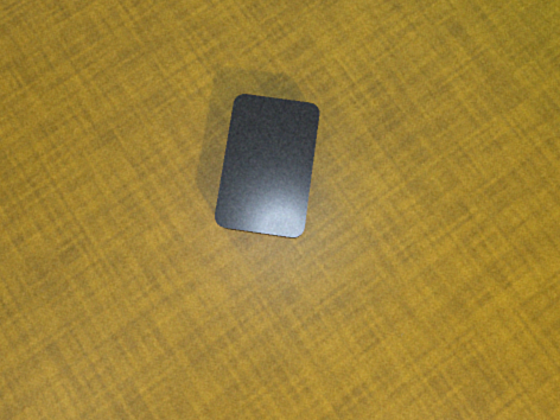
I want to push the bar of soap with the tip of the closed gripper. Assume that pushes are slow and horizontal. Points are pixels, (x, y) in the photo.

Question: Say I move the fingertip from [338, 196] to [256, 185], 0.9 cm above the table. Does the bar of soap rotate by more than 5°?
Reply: Yes.
